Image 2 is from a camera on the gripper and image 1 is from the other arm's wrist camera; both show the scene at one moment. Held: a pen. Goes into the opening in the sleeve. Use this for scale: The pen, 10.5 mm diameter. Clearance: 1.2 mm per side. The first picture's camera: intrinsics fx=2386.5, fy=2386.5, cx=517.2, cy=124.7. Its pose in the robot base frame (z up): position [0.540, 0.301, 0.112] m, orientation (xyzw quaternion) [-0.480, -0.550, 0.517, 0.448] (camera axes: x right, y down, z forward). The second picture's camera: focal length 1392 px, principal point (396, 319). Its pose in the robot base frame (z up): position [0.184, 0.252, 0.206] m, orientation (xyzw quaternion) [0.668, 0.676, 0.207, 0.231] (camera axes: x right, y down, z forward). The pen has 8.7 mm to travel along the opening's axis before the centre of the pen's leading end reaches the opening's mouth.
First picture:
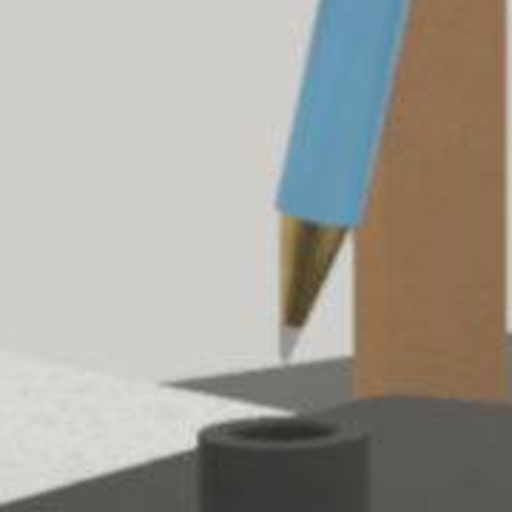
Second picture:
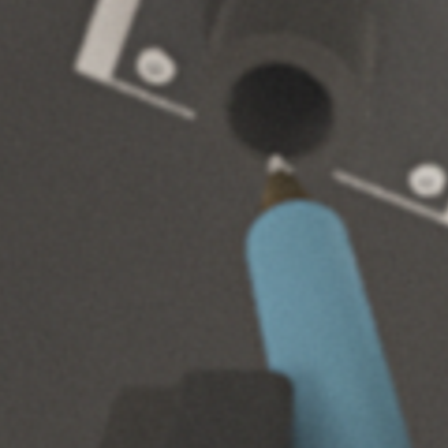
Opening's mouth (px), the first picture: (284, 430)
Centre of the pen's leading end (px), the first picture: (283, 361)
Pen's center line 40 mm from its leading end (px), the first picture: (355, 36)
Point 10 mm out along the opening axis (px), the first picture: (283, 348)
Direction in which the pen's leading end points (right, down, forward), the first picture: [-0.22, 0.97, 0.10]
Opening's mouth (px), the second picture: (279, 113)
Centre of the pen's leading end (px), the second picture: (275, 160)
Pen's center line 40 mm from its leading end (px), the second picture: (328, 371)
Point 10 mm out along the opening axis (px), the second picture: (270, 154)
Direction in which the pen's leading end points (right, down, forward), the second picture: [-0.19, -0.58, 0.79]
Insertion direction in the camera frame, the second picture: [0.04, -0.59, 0.81]
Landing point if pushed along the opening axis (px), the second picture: (283, 125)
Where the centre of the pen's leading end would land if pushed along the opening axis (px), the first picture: (284, 433)

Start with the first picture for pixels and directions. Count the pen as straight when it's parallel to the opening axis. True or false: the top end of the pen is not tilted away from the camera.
True

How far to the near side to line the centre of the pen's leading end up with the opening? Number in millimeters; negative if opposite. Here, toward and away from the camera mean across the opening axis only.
-1.6

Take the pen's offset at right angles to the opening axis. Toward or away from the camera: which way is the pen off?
Toward the camera
